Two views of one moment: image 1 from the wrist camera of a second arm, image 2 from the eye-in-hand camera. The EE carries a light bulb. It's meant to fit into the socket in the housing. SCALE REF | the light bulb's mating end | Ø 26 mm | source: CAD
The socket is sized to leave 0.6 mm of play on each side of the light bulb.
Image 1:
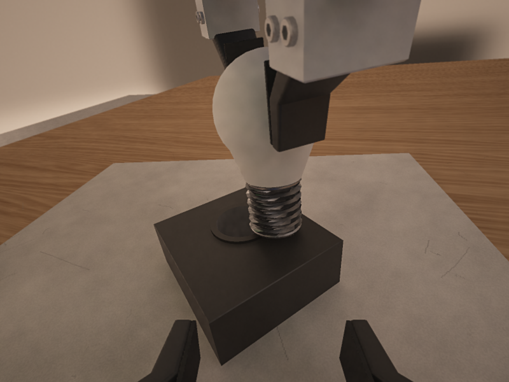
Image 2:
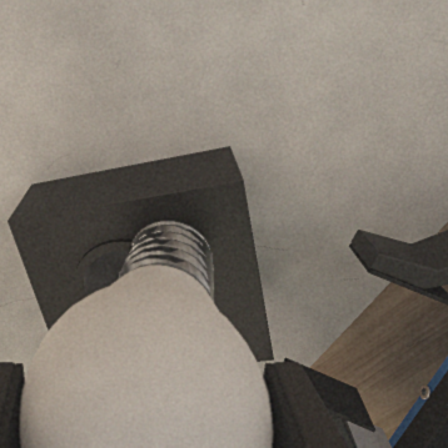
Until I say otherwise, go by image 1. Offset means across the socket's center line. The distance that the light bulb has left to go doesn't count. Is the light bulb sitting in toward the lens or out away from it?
in
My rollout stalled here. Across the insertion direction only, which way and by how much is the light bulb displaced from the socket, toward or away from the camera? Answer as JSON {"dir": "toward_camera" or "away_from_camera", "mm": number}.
{"dir": "toward_camera", "mm": 9.6}
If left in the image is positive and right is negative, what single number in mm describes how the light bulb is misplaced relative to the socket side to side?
-16.8 mm
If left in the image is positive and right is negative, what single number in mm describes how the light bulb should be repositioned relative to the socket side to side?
+16.8 mm
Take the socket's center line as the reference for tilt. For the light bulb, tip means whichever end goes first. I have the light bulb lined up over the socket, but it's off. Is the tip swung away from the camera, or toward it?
Toward the camera.
